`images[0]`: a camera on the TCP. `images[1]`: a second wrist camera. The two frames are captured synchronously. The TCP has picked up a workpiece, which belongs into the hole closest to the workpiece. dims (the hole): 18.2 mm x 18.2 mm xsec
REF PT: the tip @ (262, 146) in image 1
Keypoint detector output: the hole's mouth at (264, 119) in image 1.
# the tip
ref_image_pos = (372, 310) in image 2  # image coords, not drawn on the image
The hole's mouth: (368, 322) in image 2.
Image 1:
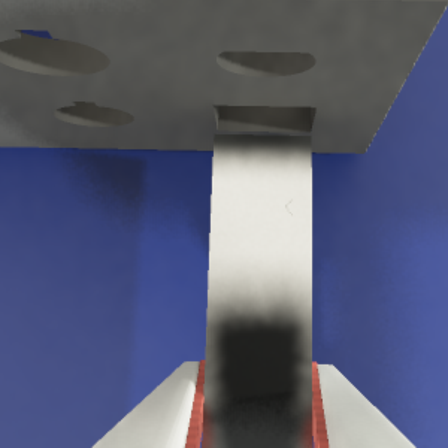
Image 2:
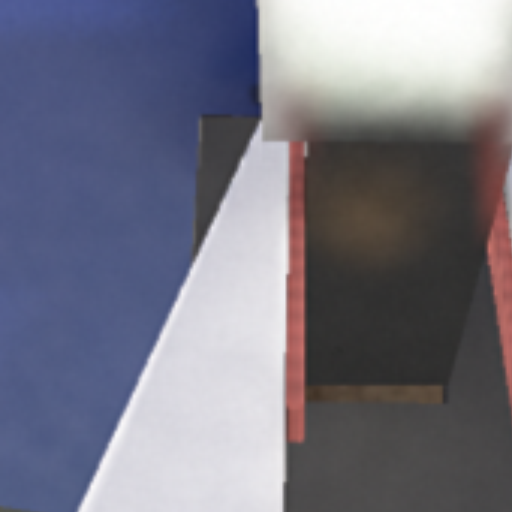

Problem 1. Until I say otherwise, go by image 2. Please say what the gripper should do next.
It's lined up and straight, so guide it straight in.
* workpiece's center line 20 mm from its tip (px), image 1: (260, 258)
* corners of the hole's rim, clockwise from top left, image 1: (213, 105), (316, 107), (310, 132), (217, 130)
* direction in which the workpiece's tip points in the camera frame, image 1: [0.02, -0.94, 0.35]
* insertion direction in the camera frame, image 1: [0.02, -0.94, 0.35]
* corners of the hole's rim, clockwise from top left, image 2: (294, 248), (439, 249), (447, 403), (293, 401)
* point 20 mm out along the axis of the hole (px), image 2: (376, 261)
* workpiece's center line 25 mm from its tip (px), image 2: (383, 227)
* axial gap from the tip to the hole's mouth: 5 mm
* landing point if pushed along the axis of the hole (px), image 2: (371, 324)
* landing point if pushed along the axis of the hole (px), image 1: (263, 119)

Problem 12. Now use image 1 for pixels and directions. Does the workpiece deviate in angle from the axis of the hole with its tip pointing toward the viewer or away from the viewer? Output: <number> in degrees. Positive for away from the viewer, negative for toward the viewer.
0

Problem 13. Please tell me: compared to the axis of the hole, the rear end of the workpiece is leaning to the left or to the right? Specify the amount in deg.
0°
